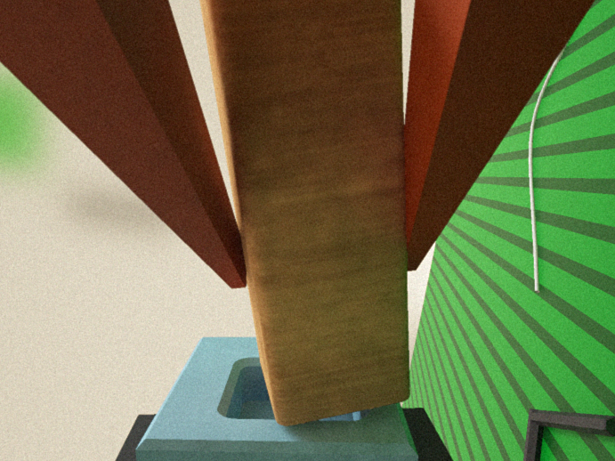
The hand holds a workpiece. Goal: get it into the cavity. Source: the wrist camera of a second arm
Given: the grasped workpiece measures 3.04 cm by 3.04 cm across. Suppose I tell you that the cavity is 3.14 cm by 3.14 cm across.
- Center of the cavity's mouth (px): (294, 384)
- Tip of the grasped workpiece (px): (329, 379)
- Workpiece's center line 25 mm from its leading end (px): (319, 284)
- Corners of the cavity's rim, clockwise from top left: (241, 359), (352, 360), (362, 416), (223, 414)
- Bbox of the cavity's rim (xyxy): [223, 359, 362, 416]
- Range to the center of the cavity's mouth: 13.2 cm
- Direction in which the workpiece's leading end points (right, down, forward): [0.13, 0.90, 0.43]
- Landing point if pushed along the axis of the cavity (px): (329, 393)
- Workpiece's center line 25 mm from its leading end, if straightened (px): (330, 278)
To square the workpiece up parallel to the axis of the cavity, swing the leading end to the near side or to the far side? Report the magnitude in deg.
8 deg to the near side
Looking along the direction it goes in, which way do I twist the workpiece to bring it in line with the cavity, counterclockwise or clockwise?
Twist it 13° clockwise.
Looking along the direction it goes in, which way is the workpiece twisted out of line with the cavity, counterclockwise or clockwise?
It's twisted 13° counterclockwise out of line.
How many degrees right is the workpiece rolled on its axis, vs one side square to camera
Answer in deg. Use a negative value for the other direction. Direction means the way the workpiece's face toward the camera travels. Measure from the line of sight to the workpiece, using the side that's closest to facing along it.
11
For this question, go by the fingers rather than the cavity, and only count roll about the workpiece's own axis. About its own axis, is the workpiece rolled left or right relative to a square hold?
Right
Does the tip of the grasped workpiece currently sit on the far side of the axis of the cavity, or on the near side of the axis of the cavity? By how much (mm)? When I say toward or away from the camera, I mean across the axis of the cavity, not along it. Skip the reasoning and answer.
4.9 mm to the near side
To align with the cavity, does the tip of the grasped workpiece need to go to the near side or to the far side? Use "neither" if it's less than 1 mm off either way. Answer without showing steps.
Far side
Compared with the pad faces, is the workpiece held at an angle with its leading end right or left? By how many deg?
0 deg
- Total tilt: 10 deg
